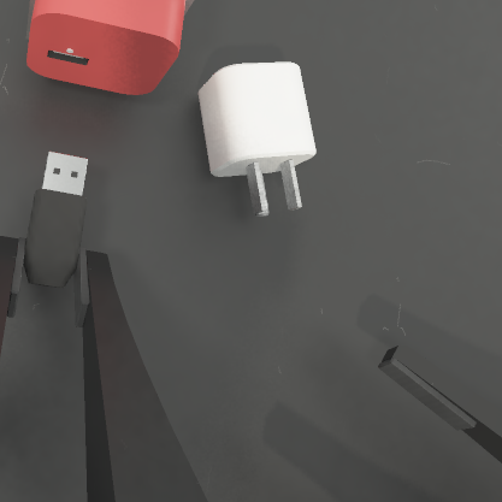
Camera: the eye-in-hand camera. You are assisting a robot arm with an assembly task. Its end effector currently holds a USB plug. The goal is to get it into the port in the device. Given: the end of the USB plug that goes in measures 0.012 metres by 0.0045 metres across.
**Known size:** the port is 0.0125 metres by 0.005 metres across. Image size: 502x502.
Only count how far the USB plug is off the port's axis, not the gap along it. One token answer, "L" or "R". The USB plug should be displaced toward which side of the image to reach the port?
L

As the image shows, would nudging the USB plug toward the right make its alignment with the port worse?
Yes

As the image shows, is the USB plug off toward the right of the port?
Yes

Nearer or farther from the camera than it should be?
farther

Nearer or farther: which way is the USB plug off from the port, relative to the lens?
Farther

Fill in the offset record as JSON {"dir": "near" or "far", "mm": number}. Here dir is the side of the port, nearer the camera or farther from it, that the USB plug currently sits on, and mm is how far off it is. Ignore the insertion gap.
{"dir": "far", "mm": 4.2}
